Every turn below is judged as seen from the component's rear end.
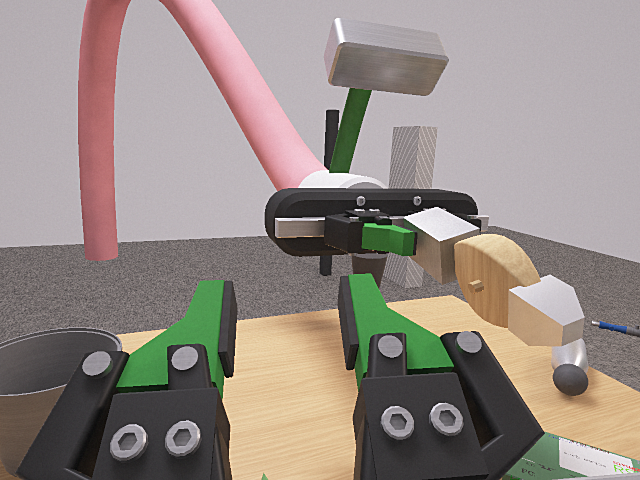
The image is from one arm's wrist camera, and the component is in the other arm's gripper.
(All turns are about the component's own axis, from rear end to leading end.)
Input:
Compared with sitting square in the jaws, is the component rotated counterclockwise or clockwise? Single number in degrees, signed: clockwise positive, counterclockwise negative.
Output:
+16
